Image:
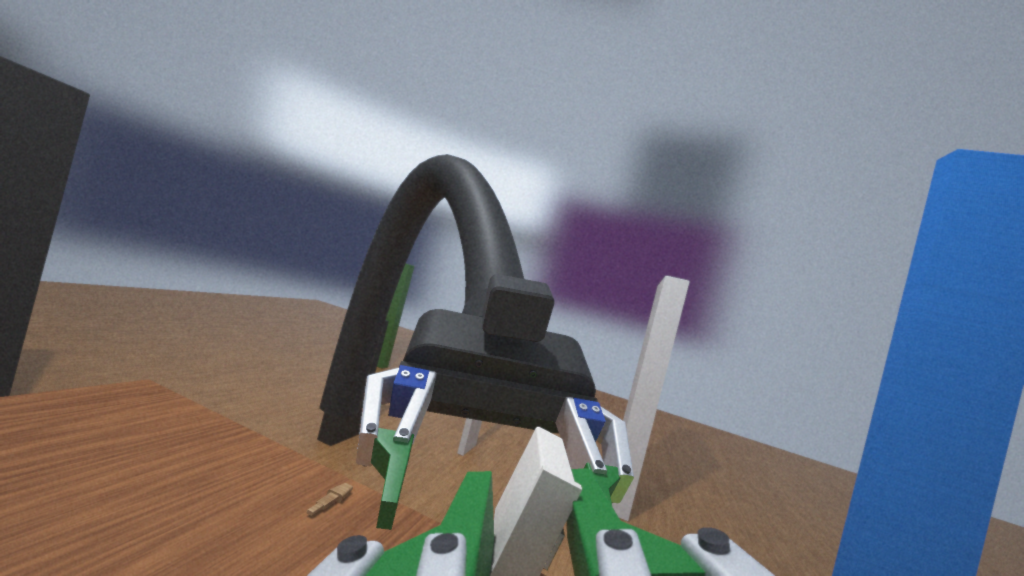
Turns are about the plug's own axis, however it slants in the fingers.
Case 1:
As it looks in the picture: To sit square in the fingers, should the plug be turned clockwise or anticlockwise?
anticlockwise
